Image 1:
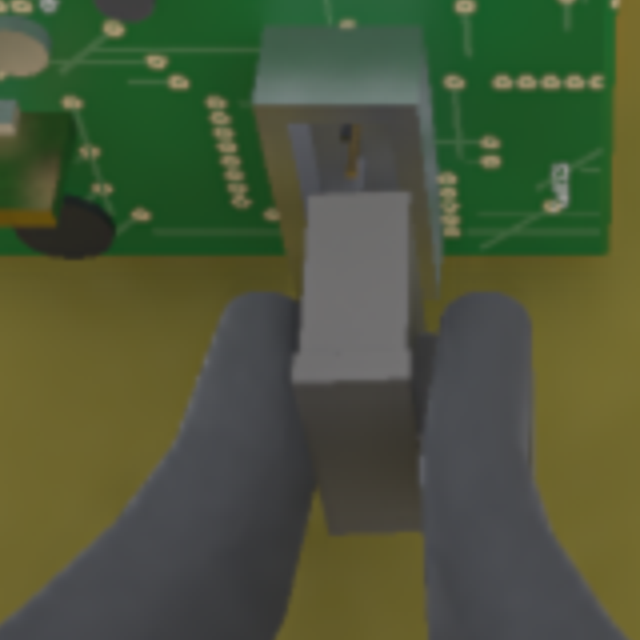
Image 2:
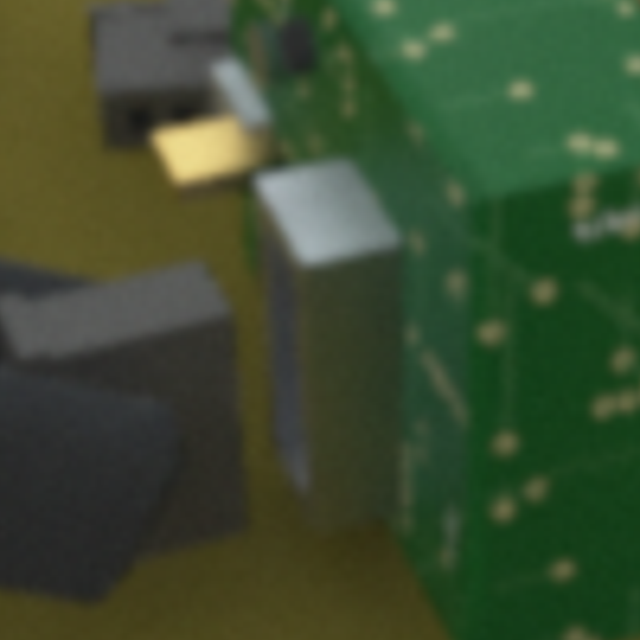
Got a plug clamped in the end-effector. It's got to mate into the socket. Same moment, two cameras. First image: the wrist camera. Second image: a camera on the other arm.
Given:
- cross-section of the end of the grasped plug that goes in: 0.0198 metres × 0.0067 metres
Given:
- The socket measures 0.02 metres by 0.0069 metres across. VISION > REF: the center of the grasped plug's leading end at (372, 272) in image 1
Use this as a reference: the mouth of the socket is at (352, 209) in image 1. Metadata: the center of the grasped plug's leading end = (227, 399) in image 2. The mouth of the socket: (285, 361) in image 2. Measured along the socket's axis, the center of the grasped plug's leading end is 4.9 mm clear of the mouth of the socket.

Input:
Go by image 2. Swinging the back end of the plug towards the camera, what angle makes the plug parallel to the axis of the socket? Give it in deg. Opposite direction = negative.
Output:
-2

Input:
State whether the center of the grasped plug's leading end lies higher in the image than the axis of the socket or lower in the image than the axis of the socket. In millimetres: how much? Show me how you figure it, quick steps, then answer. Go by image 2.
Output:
Leading end at (227, 399), socket at (285, 361)
Gap along the axis ≈ 4.9 mm
Pushed straight in, it lands at (293, 384)
Its miss has a component of 24.1 px down in the image
Scale that way ≈ 13.99 px/mm
Offset = 24.1 / 13.99 = 1.7 mm
Final answer: lower, 1.7 mm
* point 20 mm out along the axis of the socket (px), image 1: (329, 455)
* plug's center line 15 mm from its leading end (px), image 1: (366, 460)
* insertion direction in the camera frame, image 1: [0.00, -0.79, 0.61]
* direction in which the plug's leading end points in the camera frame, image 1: [-0.04, -0.79, 0.61]
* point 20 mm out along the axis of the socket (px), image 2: (15, 422)
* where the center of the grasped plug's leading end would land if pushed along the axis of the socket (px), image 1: (376, 216)

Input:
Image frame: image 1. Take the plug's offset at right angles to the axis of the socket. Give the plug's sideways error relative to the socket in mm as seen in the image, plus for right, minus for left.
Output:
+1.8 mm
